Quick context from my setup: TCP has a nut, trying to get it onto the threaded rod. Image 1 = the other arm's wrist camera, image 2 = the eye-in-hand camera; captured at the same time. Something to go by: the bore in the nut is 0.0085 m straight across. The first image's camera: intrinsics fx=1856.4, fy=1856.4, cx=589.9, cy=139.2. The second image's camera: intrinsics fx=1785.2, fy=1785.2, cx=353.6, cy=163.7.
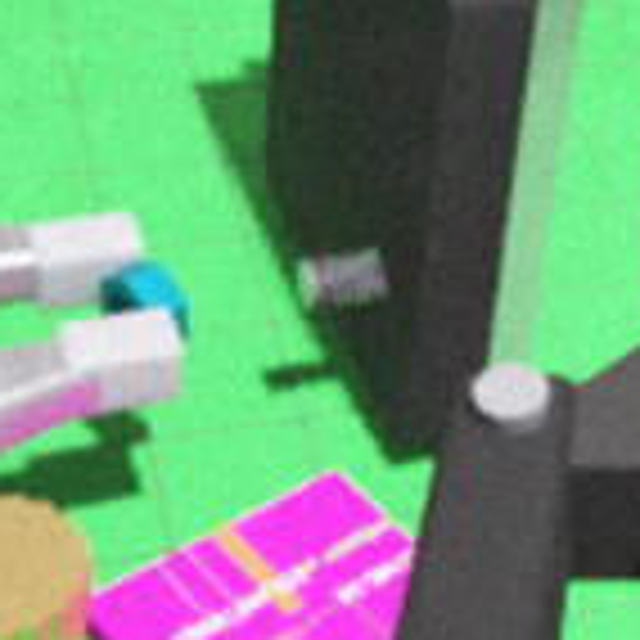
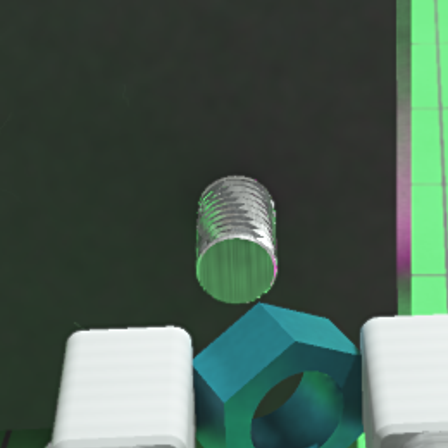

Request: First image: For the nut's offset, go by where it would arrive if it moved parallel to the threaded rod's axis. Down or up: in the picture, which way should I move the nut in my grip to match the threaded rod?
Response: down
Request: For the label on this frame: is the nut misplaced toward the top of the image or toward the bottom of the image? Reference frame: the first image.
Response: Top
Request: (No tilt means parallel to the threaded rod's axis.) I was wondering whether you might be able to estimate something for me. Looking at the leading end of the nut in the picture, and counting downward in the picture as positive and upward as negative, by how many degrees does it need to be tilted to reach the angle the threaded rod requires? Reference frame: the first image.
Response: +17°
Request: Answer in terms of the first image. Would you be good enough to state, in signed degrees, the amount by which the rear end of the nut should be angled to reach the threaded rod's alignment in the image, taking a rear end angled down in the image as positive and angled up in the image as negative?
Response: -17°
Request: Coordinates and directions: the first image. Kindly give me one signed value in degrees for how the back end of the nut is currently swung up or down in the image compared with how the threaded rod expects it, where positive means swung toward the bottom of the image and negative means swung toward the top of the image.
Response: +17°
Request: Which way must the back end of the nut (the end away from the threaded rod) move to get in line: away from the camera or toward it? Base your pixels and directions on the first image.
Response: Away from the camera
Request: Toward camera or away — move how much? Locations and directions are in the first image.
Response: 3.6 mm away from the camera.
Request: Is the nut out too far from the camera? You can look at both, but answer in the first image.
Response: No
